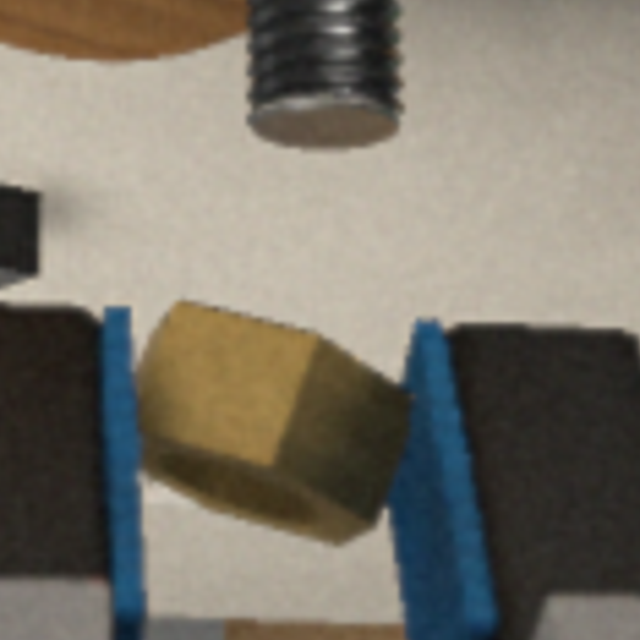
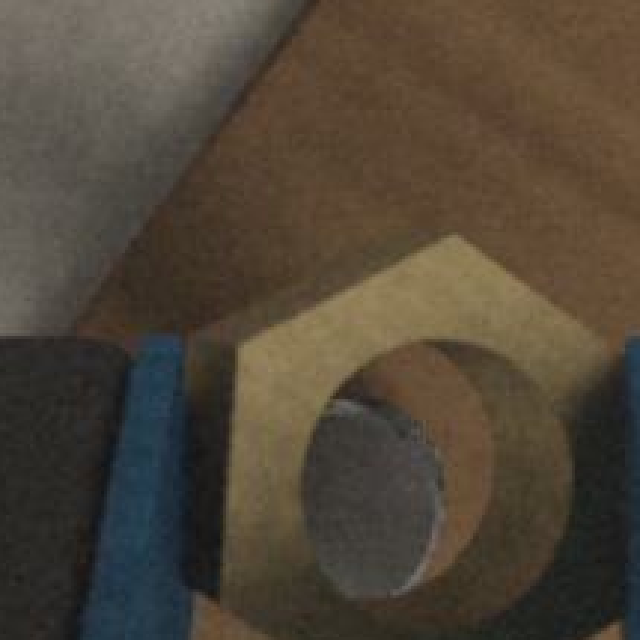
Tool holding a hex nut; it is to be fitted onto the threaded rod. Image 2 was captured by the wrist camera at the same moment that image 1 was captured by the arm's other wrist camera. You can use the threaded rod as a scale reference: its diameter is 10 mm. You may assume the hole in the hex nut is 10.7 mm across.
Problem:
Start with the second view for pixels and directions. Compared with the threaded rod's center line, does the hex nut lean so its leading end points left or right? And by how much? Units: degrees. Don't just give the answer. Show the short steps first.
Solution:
Leading end at (369, 464)
10 mm back along its center line: (452, 487)
If it were straight, that would be at (360, 481)
The difference has a component of 91.6 px right
At about 27.41 px/mm, that's 91.6 / 27.41 = 3.3 mm
Its tail end leans asin(3.3 / 10) = 19° that way, so its leading end points left
Final answer: Left, 19 degrees
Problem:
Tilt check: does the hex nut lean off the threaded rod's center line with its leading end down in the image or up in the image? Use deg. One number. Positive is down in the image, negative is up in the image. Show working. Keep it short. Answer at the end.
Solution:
Leading end at (369, 464)
10 mm back along its center line: (452, 487)
If it were straight, that would be at (360, 481)
The difference has a component of 6.8 px down in the image
At about 27.89 px/mm, that's 6.8 / 27.89 = 0.2 mm
Its tail end leans asin(0.2 / 10) = 1° that way, so its leading end points up in the image
Final answer: -1
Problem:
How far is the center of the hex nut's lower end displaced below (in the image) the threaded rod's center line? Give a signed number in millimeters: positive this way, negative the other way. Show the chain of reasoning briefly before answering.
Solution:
Leading end at (369, 464), threaded rod at (335, 513)
Gap along the axis ≈ 14.2 mm
Pushed straight on, it lands at (380, 444)
Its miss has a component of 69.0 px up in the image
Scale that way ≈ 22.21 px/mm
Offset = 69.0 / 22.21 = 3.1 mm
Final answer: -3.1
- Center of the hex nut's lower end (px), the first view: (284, 362)
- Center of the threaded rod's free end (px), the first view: (325, 129)
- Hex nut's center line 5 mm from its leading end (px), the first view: (256, 436)
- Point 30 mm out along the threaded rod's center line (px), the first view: (323, 615)
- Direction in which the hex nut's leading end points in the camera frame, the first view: [0.36, -0.91, 0.18]
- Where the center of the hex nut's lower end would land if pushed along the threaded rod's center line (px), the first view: (284, 141)
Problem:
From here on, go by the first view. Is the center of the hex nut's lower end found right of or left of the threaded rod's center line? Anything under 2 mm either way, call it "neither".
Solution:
Left
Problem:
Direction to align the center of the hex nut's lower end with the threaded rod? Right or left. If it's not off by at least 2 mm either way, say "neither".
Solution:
Right
